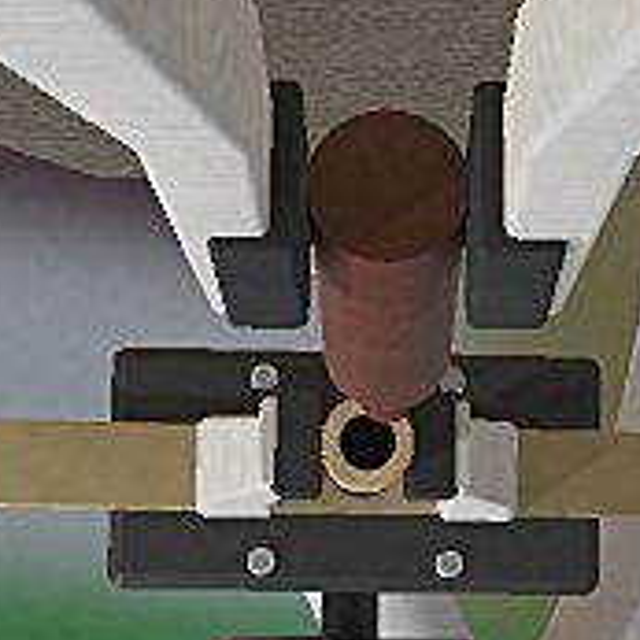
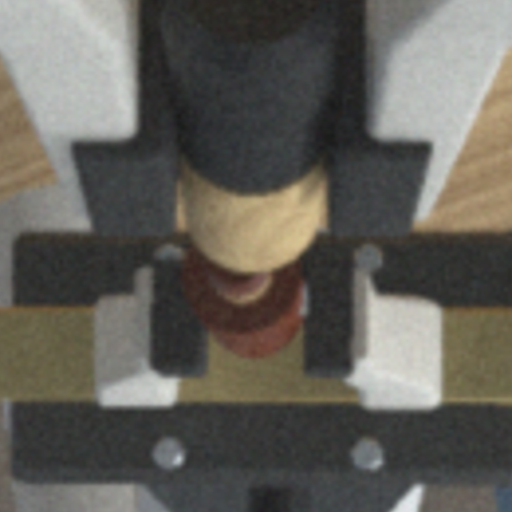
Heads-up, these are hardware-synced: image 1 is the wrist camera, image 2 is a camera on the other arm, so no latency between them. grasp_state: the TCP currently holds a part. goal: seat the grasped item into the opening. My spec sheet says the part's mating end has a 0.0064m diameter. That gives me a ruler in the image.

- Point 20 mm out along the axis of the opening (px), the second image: (252, 282)

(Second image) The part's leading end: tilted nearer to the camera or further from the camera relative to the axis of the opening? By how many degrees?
Nearer, 12°
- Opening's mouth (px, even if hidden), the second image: (252, 206)

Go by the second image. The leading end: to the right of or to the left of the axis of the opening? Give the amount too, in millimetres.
Left, 1.6 mm

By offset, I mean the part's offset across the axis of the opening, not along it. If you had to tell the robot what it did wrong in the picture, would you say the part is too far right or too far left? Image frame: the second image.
I'd say it's too far left.
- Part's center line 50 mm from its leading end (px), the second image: (253, 305)
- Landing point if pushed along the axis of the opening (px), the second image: (232, 167)
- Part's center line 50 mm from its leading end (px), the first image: (387, 209)
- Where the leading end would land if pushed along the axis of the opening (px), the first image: (381, 414)
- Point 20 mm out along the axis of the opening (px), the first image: (371, 430)
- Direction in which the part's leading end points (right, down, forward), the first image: [-0.02, 0.24, 0.97]
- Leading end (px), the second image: (234, 255)
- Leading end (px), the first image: (387, 397)
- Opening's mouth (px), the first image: (367, 442)

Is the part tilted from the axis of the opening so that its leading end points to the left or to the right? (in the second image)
Left

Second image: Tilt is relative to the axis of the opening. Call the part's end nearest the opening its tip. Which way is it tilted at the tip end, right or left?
left

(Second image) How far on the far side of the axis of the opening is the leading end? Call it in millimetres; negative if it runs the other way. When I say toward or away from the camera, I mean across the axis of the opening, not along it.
3.6

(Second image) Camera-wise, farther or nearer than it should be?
Farther
